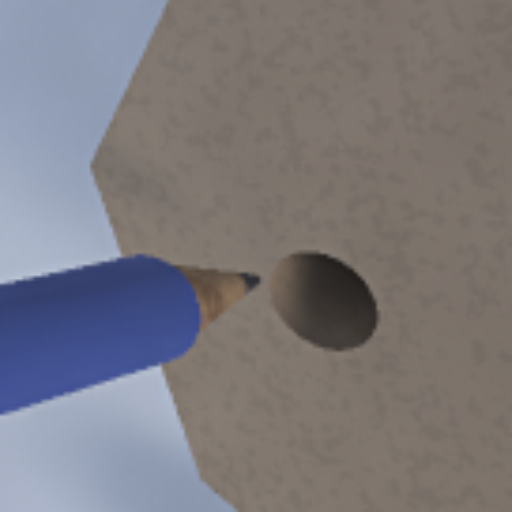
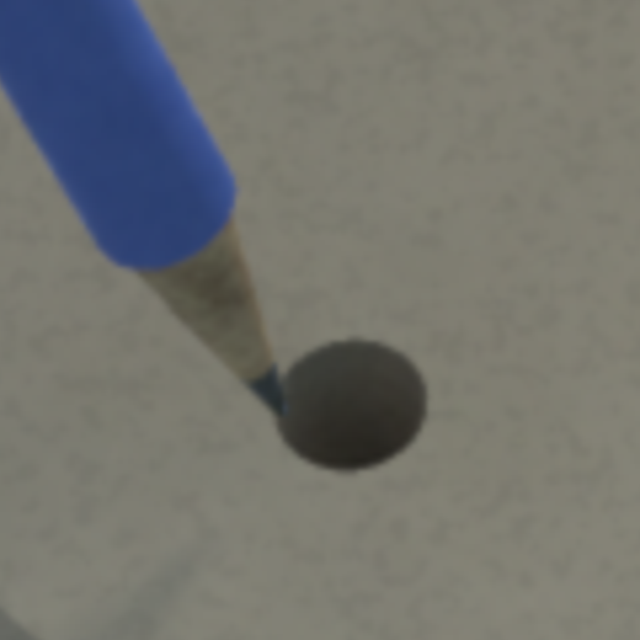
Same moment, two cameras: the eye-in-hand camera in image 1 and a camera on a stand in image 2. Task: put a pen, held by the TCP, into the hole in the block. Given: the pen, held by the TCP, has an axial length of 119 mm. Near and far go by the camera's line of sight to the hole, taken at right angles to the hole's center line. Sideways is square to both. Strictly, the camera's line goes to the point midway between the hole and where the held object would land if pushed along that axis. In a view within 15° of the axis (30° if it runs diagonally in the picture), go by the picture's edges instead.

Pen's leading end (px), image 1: (256, 279)
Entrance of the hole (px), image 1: (321, 301)
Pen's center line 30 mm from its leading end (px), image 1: (78, 327)
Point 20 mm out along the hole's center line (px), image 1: (206, 387)
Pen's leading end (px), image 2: (281, 411)
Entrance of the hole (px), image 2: (350, 405)
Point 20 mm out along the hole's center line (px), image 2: (309, 221)
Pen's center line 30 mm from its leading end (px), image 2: (95, 91)
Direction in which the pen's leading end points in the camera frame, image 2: [0.29, 0.48, 0.83]
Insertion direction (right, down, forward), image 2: [0.06, 0.40, 0.92]
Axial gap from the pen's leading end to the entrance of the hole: 4.1 mm
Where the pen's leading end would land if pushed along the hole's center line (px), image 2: (290, 447)
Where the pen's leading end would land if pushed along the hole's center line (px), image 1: (278, 263)
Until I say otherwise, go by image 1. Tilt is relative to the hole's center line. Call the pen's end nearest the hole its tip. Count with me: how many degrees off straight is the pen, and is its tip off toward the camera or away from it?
12.4 degrees, away from the camera.
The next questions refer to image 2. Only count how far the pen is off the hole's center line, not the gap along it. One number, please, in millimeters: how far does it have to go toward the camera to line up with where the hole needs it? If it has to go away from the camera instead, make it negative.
-2.1 mm
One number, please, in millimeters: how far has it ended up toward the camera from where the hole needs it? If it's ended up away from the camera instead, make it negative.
+2.1 mm
